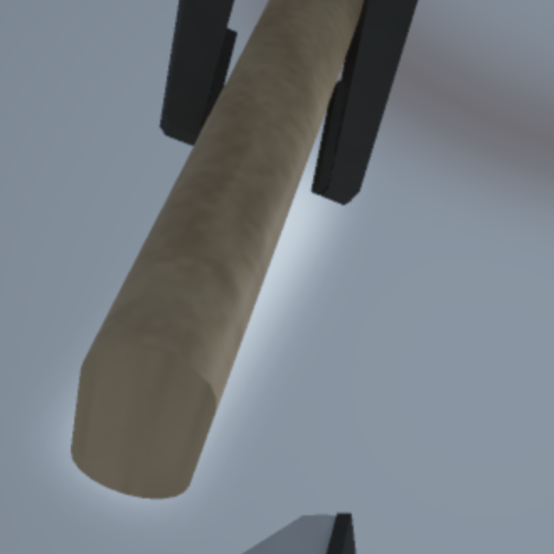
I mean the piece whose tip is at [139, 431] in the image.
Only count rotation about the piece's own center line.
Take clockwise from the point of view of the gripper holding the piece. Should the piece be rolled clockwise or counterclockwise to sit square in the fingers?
counterclockwise
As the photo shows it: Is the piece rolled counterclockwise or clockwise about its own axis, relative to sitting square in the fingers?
counterclockwise
